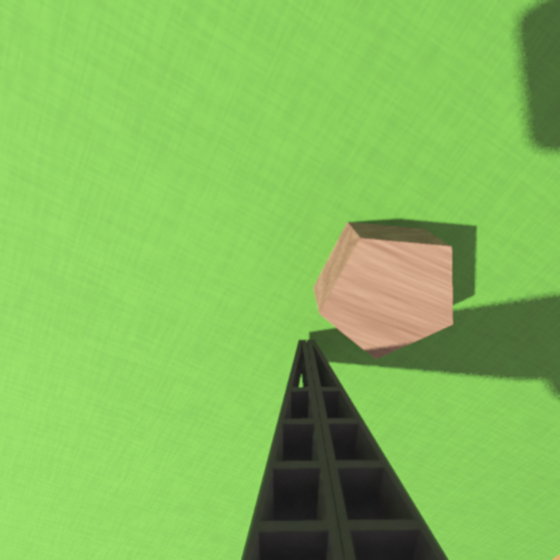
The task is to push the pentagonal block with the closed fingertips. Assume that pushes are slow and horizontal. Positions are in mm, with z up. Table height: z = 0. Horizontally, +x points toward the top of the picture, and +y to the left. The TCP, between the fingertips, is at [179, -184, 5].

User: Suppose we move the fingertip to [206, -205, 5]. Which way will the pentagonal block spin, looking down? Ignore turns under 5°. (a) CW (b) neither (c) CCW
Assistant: b
